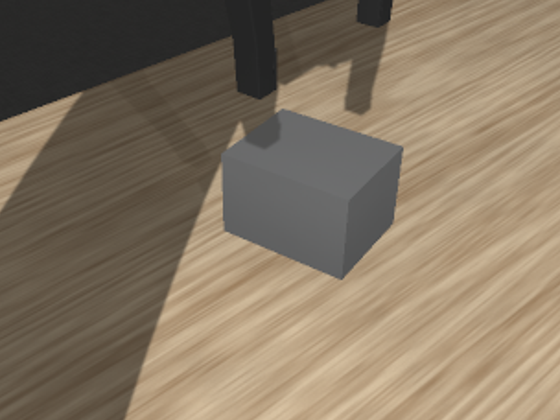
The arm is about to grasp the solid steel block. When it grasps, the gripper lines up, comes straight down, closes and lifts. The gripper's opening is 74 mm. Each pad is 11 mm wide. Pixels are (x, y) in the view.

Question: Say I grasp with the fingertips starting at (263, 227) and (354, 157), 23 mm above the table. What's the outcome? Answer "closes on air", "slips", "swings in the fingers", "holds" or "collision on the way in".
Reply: holds
